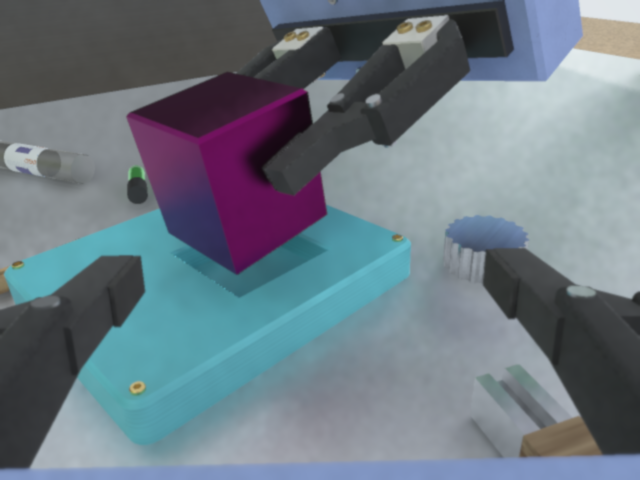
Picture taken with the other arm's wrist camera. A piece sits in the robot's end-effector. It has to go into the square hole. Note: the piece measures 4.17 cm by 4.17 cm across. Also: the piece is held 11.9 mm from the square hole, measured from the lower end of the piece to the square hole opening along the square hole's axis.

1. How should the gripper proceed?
Tilt the piece's tail end 7° right and 5° farther from the camera, pivoting on its bottom. Shift the piece 3 mm farther from the camera. Then slide it straight in.
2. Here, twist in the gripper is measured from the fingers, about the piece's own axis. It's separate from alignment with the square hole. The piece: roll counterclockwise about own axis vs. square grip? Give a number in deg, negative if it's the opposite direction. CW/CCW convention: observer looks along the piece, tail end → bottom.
-1
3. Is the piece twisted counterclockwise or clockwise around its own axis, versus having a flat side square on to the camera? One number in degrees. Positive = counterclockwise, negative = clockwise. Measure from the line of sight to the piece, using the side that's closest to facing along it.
31
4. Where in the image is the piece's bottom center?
(247, 226)
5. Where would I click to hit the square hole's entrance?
(250, 250)
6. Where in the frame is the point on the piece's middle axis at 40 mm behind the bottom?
(221, 124)
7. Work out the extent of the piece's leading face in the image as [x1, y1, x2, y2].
[173, 188, 323, 274]
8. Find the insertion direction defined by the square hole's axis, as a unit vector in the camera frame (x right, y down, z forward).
[0.04, 0.87, 0.49]
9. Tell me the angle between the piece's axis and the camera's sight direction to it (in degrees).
58°
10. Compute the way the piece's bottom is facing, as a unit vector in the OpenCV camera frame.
[0.14, 0.81, 0.57]
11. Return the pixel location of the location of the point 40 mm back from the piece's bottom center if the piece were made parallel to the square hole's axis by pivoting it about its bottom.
(234, 119)
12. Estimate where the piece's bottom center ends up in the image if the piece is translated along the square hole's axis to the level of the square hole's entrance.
(251, 254)
